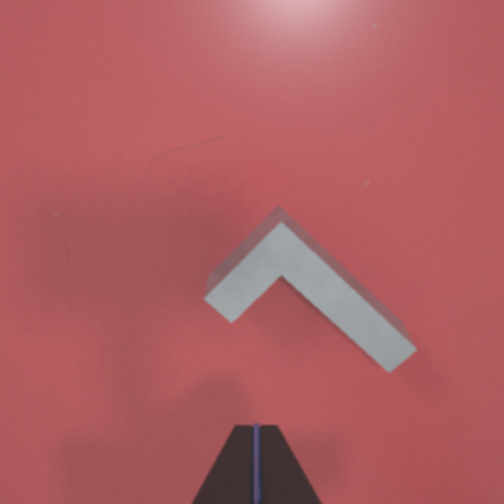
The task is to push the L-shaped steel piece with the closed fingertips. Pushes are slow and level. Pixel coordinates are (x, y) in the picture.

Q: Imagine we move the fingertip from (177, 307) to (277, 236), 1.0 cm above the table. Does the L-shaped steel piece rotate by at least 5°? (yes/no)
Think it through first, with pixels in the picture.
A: In the picture, it goes mostly right.
The center of mass is at (309, 285). Projected to the push's height, it's at (308, 280).
The push's line passes above the center of mass.
Pushing right, above the center of mass, turns it clockwise.
Answer: yes
